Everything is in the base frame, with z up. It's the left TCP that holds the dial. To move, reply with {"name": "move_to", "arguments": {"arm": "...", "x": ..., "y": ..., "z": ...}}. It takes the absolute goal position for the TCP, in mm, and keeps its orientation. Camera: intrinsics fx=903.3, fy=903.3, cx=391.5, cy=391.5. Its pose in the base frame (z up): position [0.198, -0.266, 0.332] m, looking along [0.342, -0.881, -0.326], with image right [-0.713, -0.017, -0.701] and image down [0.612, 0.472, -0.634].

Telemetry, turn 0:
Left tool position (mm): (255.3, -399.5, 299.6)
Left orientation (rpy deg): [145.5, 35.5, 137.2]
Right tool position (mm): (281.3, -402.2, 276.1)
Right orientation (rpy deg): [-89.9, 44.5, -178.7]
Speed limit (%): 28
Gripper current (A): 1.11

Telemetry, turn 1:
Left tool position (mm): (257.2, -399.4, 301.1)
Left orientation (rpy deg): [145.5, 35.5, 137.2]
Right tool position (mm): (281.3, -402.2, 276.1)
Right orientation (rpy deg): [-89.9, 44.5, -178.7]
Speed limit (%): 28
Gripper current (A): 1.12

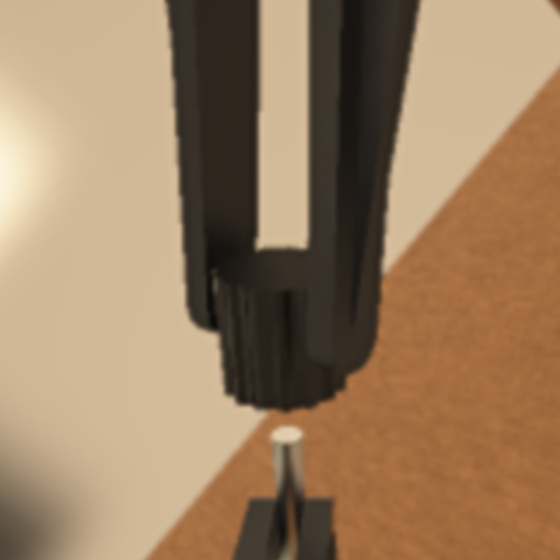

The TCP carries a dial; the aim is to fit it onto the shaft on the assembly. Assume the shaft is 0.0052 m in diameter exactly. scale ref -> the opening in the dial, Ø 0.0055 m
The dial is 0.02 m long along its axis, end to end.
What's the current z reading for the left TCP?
301.1 mm
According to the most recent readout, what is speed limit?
28%
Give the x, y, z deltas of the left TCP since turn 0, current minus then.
(1.9, 0.1, 1.5)
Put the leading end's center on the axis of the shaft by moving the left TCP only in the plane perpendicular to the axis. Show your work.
Now at (257.2, -399.4, 301.1)
Move by (0.0, 1.9, 0.0)
x: 257.2 + 0.0 = 257.2
y: -399.4 + 1.9 = -397.5
z: 301.1 + 0.0 = 301.1
So: {"name": "move_to", "arguments": {"arm": "left", "x": 257.2, "y": -397.5, "z": 301.1}}
